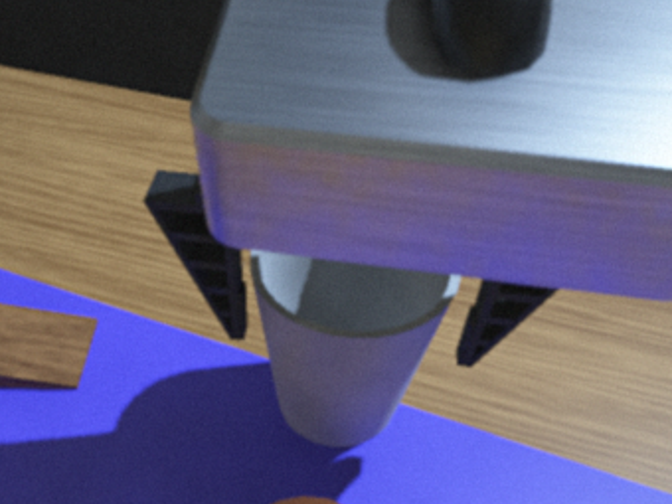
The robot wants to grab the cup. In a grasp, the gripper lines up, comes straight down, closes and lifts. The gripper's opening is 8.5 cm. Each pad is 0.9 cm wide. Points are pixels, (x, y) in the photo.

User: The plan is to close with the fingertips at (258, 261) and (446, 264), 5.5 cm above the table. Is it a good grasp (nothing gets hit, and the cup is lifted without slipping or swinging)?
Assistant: No.
